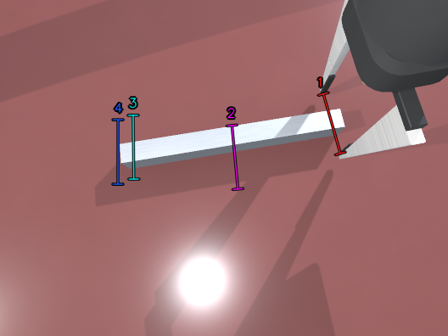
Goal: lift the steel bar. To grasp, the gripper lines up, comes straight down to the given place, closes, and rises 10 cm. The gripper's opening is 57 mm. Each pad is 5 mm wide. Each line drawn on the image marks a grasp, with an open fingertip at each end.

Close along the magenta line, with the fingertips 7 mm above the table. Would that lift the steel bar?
Yes
